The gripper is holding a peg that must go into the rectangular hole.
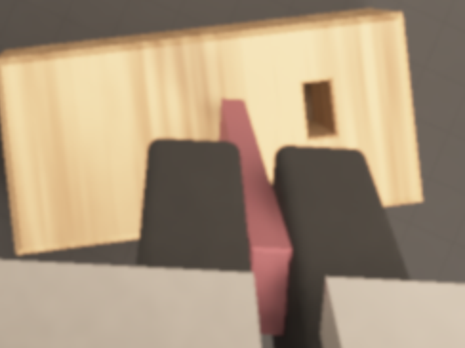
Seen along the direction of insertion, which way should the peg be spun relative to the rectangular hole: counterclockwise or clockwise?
It should be spun counterclockwise.
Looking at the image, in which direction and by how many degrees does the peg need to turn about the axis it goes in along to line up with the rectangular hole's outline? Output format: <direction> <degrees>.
counterclockwise 9.5
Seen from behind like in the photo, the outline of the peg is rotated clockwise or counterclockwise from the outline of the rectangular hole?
clockwise
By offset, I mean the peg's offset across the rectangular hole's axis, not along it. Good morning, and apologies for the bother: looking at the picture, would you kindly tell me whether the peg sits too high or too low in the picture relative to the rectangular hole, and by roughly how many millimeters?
Too low, by 1.7 mm
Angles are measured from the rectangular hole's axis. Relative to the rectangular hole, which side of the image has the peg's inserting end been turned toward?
Right
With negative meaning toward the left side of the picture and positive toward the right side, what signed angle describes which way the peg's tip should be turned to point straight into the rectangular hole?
-4.1°
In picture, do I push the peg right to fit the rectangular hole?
Yes
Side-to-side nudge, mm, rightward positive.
15.6 mm
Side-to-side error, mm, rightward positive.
-15.6 mm
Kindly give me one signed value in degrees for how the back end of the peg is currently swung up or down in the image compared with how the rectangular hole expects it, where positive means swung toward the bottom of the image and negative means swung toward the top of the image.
+4.2°
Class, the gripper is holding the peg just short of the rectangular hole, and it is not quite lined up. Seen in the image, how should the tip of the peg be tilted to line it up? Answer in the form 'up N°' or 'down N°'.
down 4.2°
